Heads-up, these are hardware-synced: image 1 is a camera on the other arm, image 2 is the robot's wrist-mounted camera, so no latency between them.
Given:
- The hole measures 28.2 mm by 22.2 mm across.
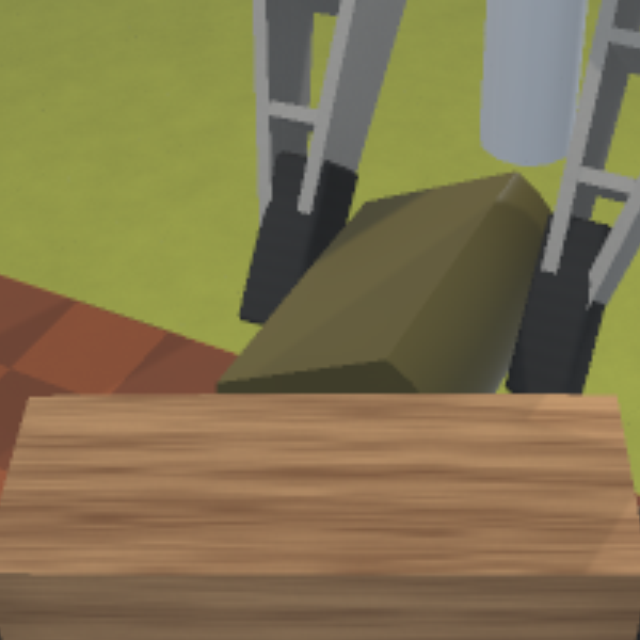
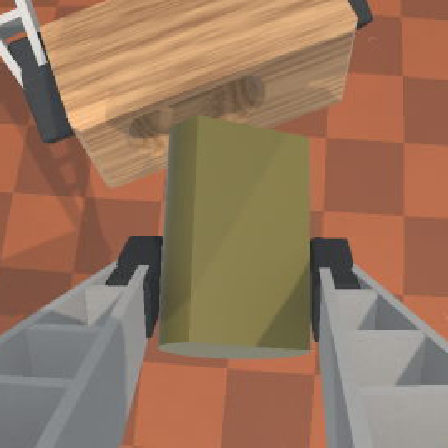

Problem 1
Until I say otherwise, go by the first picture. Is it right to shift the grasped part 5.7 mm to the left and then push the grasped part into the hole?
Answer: Not yet. That move goes the wrong way. Tilt the grasped part's back end 23 deg to the left, pivoting on its leading end. Twist it 25 deg anticlockwise, as seen from its back end. Move the grasped part 5.7 mm to the right. Then slide it straight in.

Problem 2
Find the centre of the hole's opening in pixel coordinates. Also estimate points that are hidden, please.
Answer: (380, 483)

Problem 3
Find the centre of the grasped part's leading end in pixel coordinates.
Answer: (327, 430)

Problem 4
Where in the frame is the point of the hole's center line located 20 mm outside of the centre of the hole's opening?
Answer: (380, 362)

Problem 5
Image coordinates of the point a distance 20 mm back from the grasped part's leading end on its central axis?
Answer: (398, 328)

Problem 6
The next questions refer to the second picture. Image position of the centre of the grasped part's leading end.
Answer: (238, 141)

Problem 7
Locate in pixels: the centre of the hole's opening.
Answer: (197, 116)

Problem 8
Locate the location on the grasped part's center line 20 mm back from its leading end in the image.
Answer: (236, 238)

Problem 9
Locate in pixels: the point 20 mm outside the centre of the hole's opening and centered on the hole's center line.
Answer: (233, 203)

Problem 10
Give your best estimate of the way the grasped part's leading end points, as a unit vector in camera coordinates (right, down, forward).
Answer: [0.02, -0.95, 0.30]

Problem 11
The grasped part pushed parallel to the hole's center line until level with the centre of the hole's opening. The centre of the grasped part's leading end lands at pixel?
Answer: (223, 106)

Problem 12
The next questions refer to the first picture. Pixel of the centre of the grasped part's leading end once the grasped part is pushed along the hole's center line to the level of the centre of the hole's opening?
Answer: (325, 483)

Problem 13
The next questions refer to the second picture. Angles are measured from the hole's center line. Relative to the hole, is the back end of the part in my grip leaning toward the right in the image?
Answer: No

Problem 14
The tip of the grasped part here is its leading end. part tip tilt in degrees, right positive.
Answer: 23
